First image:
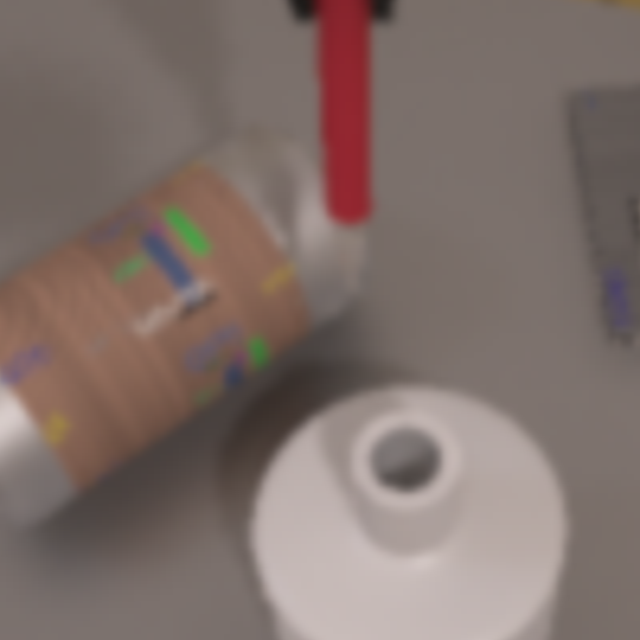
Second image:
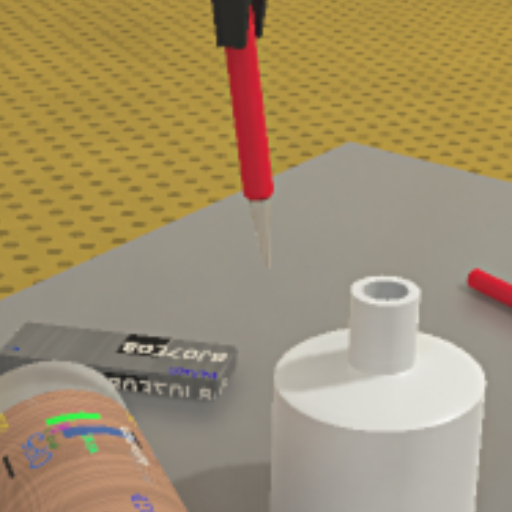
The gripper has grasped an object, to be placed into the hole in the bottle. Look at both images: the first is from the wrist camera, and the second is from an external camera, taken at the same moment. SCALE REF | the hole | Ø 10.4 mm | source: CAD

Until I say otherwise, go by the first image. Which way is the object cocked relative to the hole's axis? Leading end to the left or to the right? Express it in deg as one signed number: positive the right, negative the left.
-3
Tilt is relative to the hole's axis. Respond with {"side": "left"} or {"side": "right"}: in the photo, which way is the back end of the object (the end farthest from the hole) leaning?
{"side": "right"}
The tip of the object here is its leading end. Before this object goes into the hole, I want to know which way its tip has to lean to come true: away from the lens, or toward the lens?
Away from the lens
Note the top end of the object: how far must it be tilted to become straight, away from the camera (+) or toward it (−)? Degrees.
-9°
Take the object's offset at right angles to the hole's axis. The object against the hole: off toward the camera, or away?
away
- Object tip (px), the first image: (351, 293)
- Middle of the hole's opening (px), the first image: (405, 459)
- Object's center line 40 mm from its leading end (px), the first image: (344, 76)
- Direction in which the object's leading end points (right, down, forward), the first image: [-0.03, 0.63, 0.78]
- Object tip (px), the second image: (268, 268)
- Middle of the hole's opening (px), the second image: (385, 290)
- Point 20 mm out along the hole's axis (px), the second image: (390, 207)
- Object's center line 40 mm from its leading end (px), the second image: (246, 91)
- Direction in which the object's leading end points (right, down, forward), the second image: [0.07, 0.96, 0.27]
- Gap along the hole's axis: 4.9 mm
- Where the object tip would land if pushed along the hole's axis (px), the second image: (267, 288)
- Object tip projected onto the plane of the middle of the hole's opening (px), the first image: (353, 311)
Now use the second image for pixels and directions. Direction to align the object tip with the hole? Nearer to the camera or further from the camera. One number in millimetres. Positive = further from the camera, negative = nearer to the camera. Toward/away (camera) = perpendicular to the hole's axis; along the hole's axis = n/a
0.8
